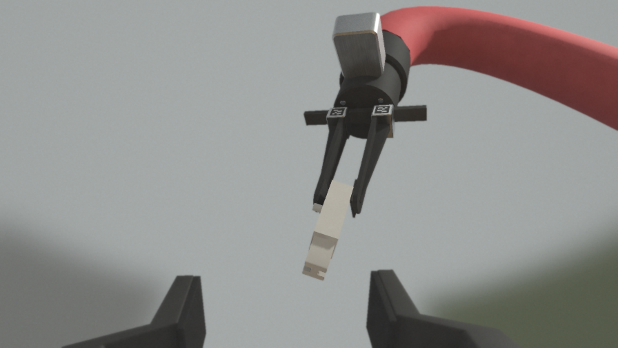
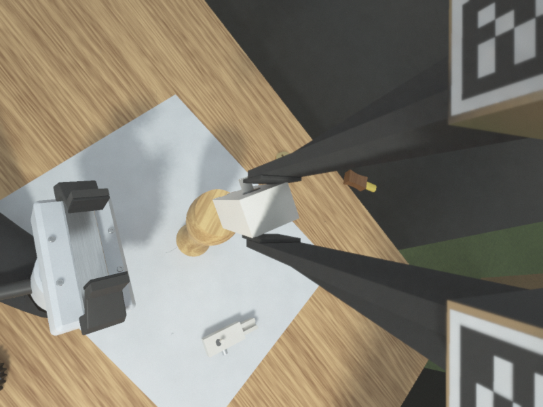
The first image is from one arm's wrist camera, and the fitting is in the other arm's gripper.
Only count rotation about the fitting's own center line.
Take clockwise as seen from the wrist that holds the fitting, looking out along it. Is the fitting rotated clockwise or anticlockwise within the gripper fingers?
Anticlockwise
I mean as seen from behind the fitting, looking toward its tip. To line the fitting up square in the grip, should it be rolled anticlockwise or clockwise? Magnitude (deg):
21.5° clockwise
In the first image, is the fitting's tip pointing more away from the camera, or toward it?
Toward
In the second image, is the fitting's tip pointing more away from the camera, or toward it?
Away
